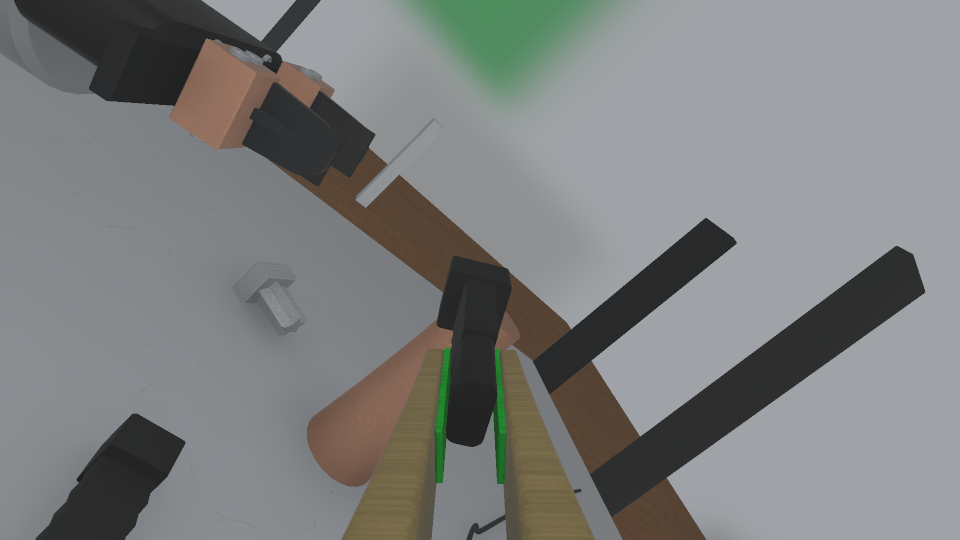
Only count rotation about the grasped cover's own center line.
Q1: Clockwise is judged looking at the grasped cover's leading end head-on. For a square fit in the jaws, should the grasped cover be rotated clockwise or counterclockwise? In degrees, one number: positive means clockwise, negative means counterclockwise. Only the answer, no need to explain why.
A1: 14
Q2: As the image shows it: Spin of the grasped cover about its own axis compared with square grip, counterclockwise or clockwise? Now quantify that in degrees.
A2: 14° clockwise
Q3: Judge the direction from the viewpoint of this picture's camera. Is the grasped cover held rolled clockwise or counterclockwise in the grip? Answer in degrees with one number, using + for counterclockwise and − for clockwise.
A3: -14
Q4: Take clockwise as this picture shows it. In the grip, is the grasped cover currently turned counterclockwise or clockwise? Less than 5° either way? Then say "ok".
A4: clockwise
